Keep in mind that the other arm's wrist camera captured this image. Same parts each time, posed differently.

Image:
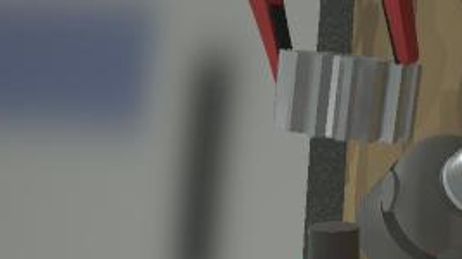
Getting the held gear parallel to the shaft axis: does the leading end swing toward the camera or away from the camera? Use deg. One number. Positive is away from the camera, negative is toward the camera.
-6

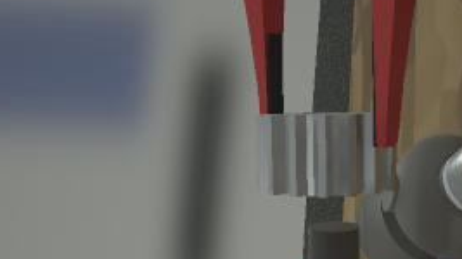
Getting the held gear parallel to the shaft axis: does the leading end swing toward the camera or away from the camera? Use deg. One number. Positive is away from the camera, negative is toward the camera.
0

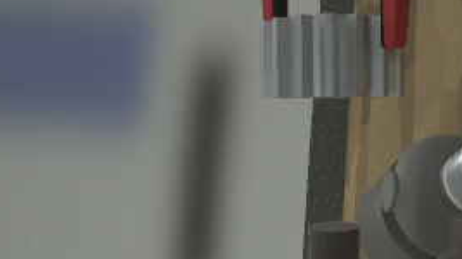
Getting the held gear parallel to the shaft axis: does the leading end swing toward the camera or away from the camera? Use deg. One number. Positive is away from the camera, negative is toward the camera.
0

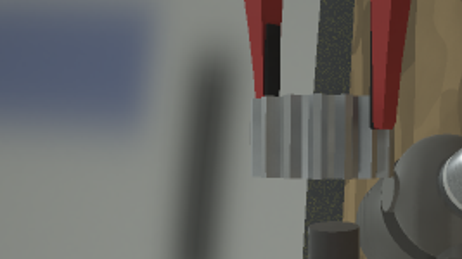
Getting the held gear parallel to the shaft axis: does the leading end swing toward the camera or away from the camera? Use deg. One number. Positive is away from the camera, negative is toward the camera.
5
